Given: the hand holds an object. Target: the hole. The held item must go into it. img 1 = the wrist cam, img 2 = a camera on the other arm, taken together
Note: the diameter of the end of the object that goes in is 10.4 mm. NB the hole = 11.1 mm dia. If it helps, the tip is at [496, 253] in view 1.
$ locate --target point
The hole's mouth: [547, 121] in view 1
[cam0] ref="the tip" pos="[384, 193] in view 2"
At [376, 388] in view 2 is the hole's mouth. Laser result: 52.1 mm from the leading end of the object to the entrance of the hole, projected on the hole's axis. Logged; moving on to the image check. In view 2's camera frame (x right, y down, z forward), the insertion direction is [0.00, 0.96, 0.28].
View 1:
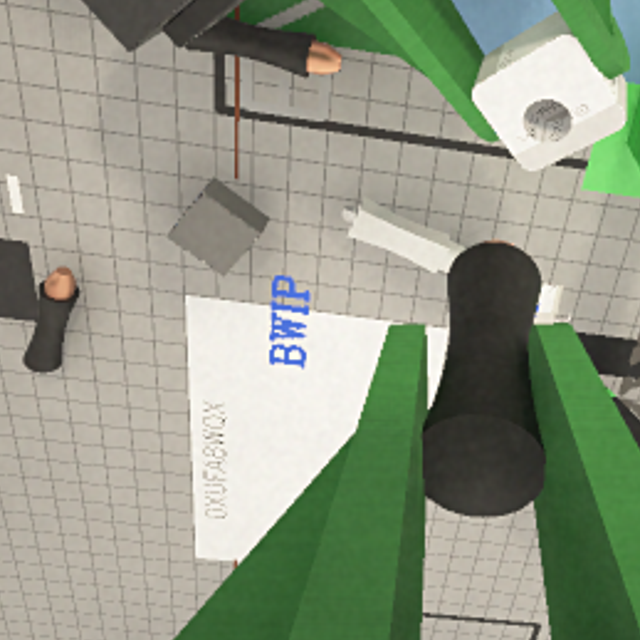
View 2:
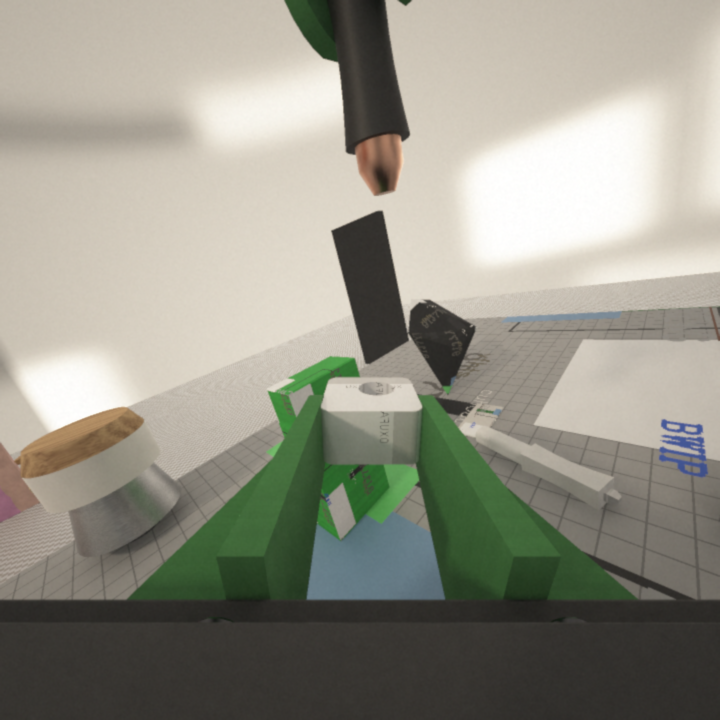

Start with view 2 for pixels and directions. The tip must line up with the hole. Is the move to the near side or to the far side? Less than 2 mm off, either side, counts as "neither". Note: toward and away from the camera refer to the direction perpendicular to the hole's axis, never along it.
Far side
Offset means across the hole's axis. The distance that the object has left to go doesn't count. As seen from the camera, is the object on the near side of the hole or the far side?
near
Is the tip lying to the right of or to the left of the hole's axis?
Right
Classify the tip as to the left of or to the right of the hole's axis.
Right
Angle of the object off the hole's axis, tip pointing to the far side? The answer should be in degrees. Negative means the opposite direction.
8
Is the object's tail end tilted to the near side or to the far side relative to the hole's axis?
Near side
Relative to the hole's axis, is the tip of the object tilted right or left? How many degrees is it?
11 deg right
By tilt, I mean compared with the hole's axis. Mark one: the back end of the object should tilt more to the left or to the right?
right
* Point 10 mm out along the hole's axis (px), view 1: [543, 145]
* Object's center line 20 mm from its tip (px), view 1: [491, 320]
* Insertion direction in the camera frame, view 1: [0.17, -0.63, 0.75]
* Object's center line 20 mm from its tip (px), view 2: [369, 86]
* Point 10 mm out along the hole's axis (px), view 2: [376, 357]
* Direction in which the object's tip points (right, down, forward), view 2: [0.20, 0.90, 0.39]
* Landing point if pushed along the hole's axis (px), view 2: [380, 396]
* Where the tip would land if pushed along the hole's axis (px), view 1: [529, 102]
